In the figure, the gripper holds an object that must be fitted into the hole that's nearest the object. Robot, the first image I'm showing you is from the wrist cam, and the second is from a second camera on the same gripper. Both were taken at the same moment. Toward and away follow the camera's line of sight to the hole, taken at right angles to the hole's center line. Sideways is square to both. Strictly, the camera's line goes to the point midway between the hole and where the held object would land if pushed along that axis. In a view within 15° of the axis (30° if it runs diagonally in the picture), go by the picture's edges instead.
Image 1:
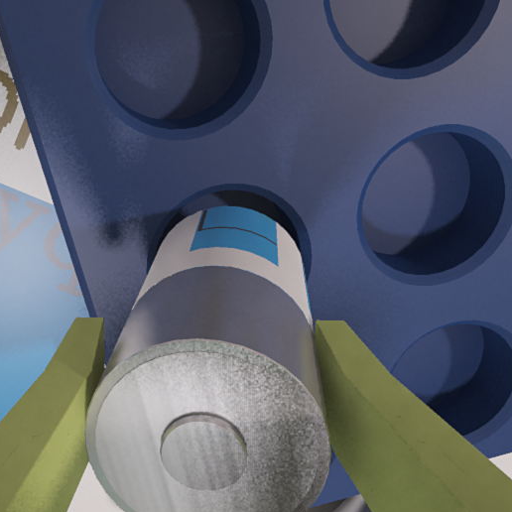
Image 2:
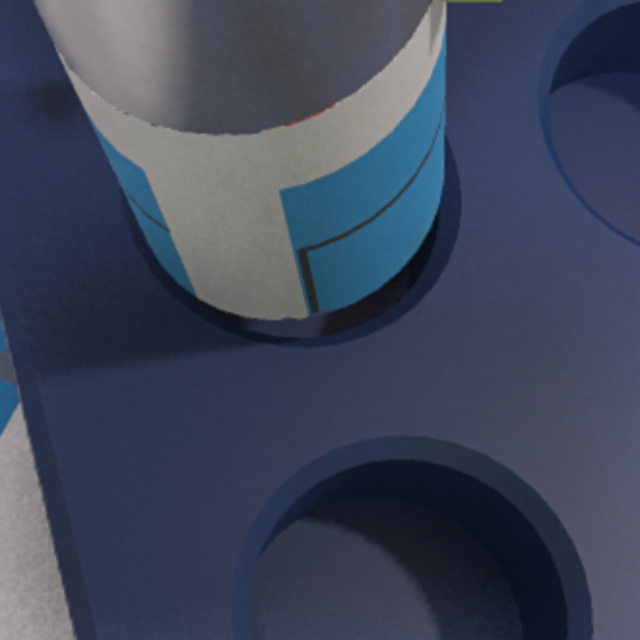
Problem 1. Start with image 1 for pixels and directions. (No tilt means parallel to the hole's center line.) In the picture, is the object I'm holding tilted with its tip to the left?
No
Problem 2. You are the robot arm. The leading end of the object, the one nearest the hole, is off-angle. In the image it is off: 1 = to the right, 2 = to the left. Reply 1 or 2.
1
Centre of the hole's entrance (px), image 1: (229, 265)
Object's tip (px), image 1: (228, 277)
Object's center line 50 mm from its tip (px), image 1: (210, 404)
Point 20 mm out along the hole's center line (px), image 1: (250, 300)
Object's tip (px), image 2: (288, 177)
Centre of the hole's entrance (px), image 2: (293, 186)
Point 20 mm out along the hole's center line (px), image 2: (323, 76)
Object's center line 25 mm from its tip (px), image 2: (255, 29)
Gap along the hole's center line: 4.0 mm
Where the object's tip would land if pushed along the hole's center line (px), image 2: (282, 196)
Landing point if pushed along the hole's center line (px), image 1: (224, 270)
